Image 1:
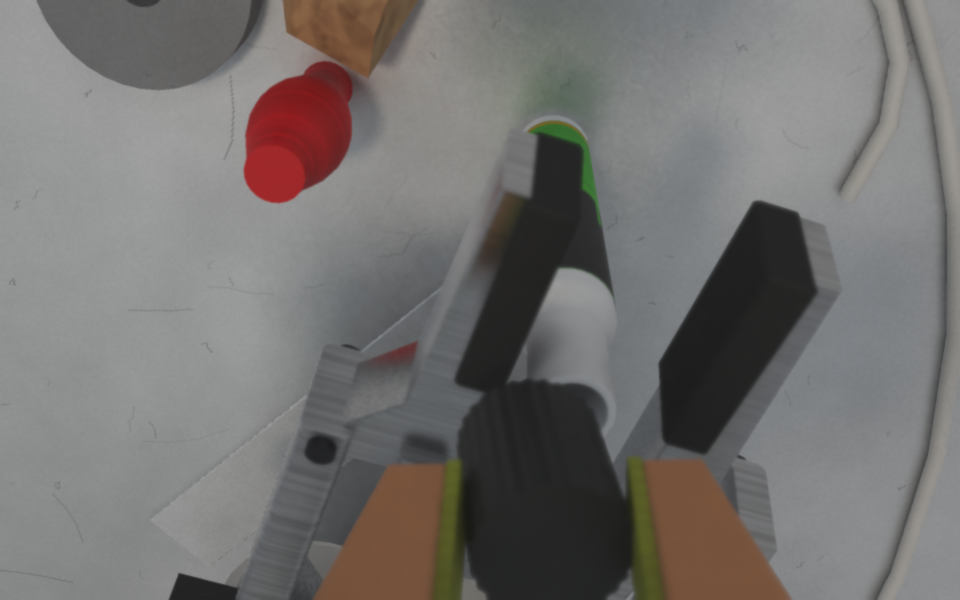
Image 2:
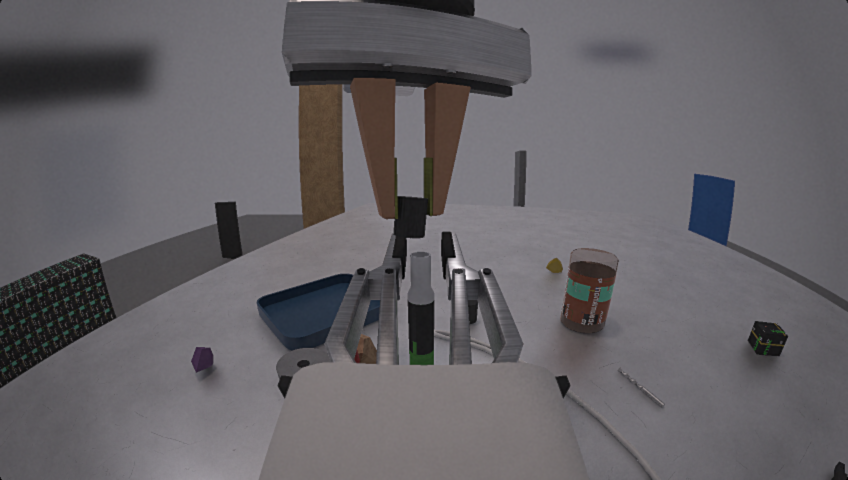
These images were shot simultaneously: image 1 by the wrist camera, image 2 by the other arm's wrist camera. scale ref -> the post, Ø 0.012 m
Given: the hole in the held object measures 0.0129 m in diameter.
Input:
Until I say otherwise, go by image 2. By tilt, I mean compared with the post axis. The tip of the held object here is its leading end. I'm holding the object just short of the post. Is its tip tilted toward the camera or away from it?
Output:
Toward the camera.
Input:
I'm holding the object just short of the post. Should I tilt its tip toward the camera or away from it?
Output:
Away from the camera.
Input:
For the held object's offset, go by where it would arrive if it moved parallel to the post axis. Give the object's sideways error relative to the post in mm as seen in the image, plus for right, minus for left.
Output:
-6.6 mm
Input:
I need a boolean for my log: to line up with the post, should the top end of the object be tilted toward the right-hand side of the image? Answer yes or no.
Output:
no
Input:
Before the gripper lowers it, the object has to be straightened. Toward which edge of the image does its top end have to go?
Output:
Left
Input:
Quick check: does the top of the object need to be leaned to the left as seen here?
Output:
Yes.
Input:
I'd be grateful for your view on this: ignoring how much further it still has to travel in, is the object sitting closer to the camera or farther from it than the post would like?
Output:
farther
